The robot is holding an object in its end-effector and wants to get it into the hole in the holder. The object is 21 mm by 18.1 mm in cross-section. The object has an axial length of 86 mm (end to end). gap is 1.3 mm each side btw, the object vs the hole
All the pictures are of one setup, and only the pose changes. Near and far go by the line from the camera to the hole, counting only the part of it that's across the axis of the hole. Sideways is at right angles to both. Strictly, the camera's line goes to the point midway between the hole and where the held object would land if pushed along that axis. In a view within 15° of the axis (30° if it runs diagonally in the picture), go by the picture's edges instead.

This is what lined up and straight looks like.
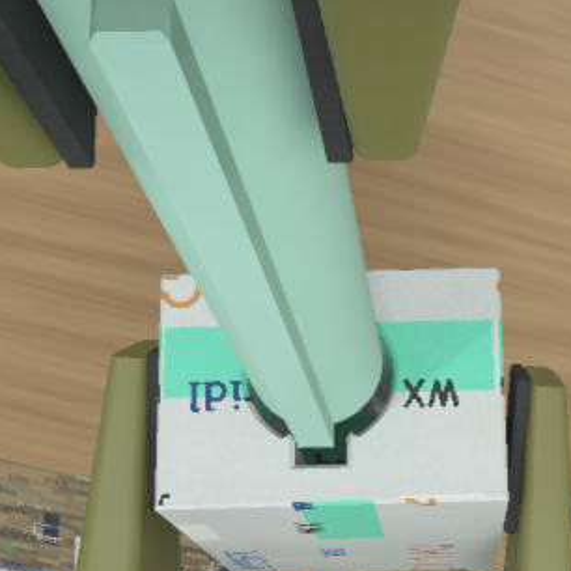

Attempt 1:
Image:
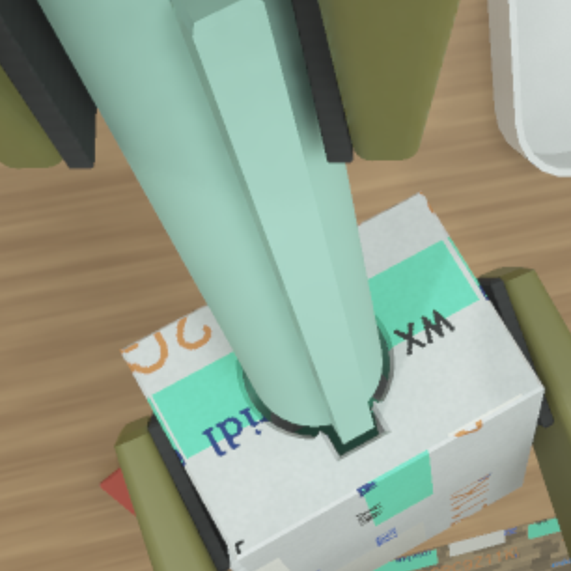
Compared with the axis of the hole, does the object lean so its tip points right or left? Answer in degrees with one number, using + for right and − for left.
-0.1

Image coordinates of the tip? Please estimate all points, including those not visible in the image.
(316, 363)

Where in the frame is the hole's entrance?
(315, 363)

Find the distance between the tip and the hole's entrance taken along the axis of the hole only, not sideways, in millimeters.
1.9 mm

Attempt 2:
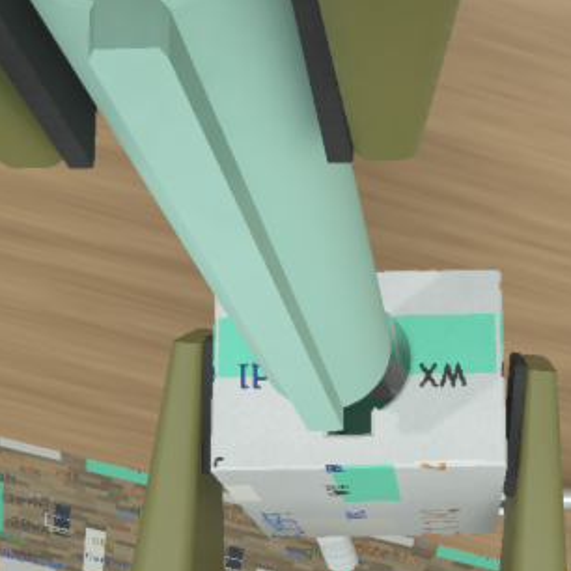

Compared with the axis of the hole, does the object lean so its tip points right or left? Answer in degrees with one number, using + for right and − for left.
1.5

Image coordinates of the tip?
(325, 347)

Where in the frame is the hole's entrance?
(349, 356)

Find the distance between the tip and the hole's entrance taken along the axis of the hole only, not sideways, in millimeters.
30.3 mm

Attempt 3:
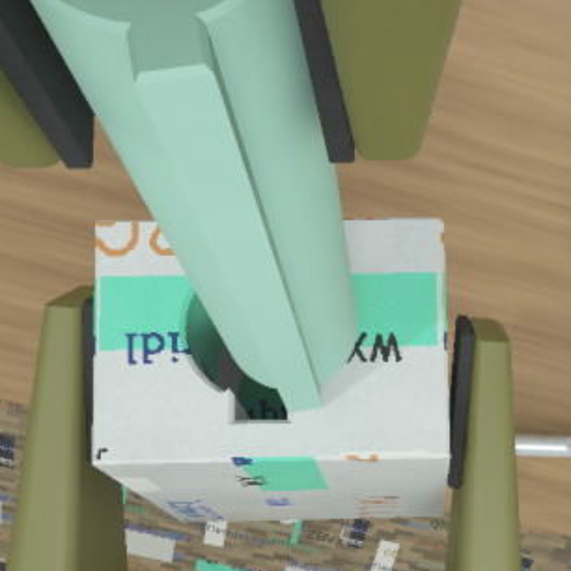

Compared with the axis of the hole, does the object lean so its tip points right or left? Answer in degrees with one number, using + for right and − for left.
-0.5

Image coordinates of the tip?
(291, 327)

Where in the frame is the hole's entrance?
(259, 325)

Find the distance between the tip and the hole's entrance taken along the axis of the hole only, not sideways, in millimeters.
0.3 mm

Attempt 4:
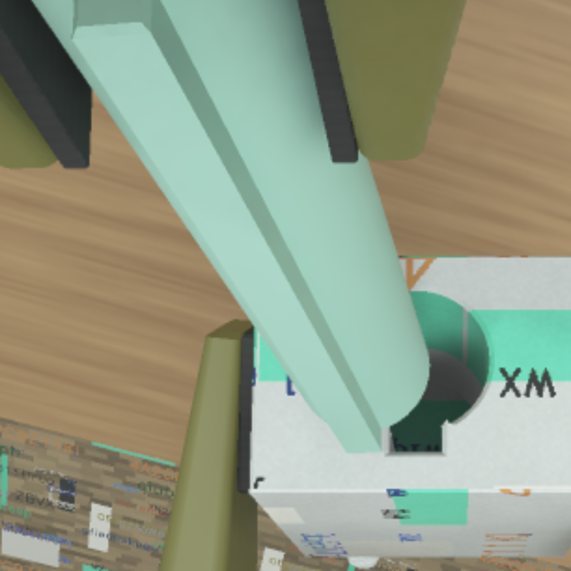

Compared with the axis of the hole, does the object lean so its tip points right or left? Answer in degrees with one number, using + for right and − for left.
4.6

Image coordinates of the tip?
(364, 369)

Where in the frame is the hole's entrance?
(415, 358)

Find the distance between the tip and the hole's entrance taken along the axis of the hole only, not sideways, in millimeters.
2.3 mm

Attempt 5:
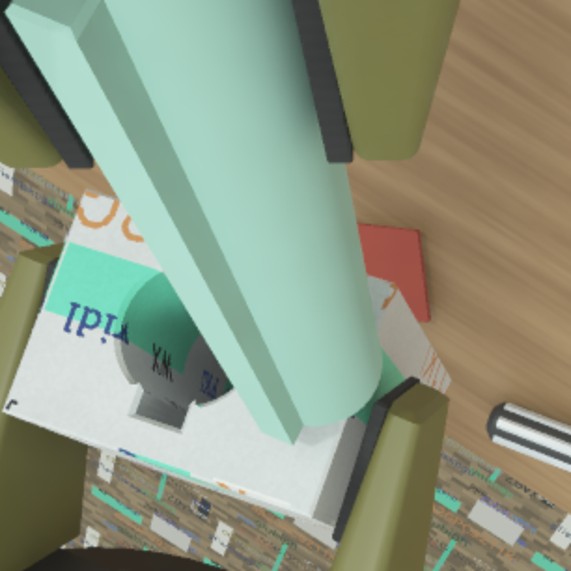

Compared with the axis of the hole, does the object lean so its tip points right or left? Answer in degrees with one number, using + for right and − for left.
-7.5

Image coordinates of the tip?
(316, 363)

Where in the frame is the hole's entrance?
(188, 332)

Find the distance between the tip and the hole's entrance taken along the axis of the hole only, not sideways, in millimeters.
1.6 mm
